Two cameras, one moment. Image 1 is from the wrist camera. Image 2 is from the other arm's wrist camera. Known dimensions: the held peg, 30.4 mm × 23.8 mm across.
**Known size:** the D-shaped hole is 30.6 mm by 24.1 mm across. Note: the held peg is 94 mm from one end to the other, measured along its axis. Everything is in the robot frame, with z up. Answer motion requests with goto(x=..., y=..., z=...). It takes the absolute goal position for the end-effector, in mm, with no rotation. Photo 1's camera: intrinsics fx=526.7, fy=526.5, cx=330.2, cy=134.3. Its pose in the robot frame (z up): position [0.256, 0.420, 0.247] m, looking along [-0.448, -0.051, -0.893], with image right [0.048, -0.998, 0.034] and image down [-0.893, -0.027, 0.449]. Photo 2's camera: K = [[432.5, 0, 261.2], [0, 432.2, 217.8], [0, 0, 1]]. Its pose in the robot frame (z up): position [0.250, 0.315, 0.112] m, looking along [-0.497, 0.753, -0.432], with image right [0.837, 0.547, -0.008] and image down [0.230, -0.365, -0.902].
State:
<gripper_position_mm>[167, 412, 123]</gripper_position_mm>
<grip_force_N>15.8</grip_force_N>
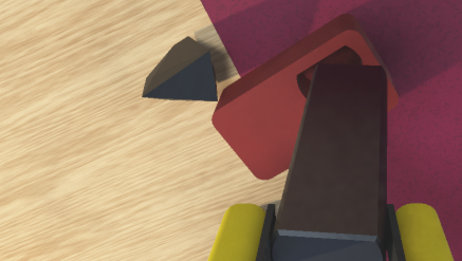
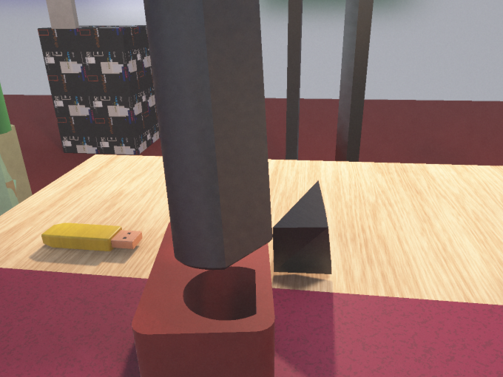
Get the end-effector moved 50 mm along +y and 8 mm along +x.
goto(x=175, y=462, z=123)
